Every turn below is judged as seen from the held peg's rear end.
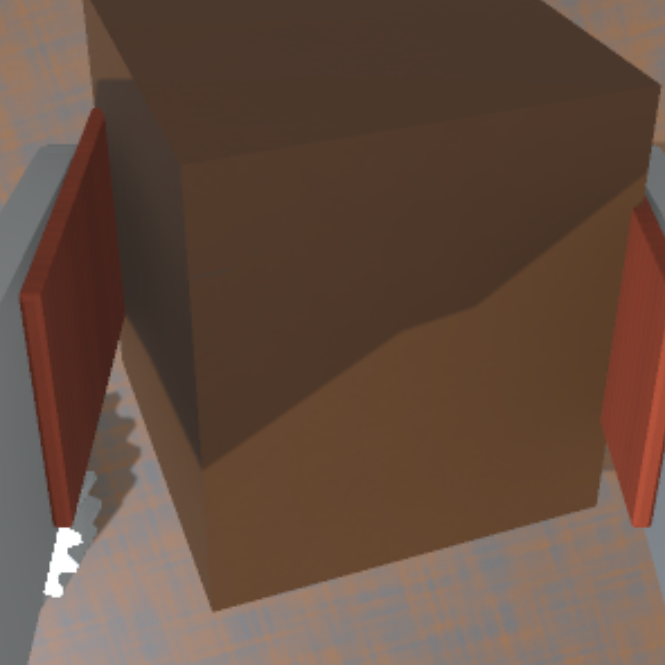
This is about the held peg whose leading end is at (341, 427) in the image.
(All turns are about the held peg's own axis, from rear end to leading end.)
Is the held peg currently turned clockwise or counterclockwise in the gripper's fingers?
counterclockwise
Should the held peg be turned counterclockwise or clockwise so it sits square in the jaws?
clockwise
